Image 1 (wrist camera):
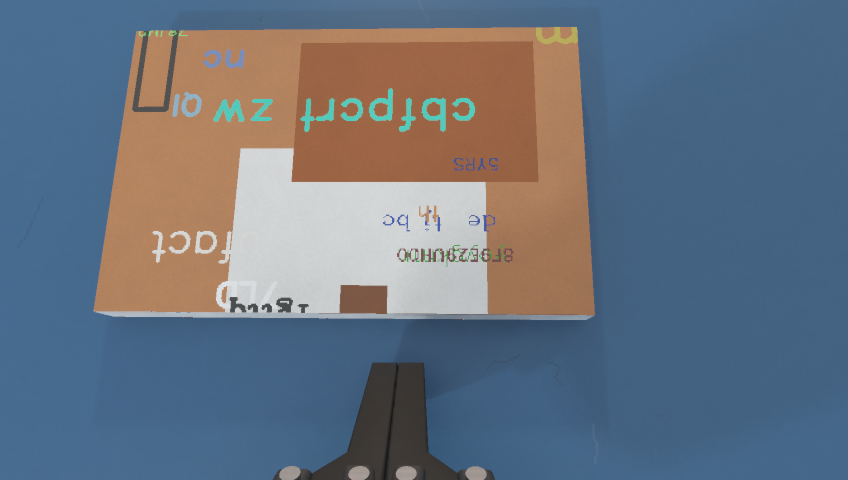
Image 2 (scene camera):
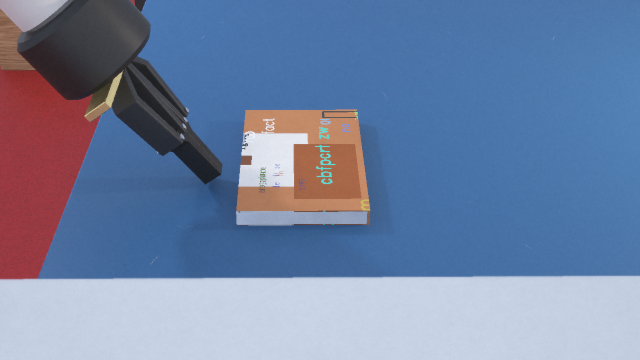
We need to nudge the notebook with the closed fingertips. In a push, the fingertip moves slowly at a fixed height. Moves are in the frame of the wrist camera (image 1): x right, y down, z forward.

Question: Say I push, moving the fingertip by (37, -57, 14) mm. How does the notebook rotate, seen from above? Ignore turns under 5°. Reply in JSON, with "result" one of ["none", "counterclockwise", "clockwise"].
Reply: {"result": "counterclockwise"}

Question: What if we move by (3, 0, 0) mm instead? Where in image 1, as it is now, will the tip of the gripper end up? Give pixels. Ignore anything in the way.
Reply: (408, 385)

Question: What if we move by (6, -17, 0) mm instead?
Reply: (420, 328)
